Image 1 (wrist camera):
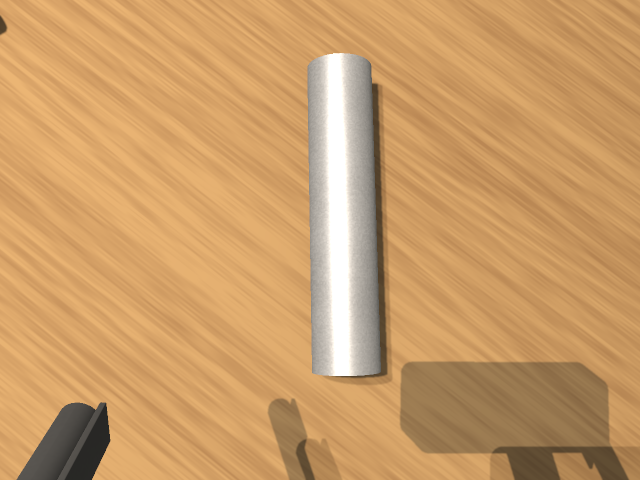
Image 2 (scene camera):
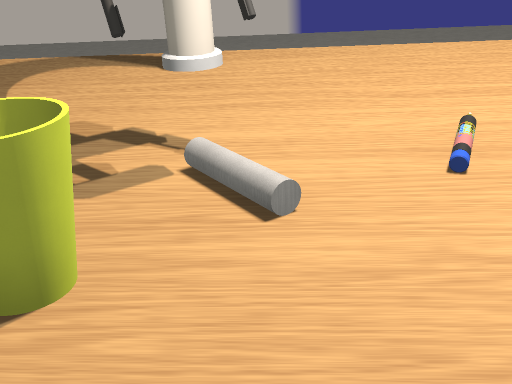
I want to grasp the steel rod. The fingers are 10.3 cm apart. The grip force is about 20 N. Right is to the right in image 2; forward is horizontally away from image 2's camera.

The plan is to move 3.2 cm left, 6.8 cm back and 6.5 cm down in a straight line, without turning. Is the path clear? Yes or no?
Yes
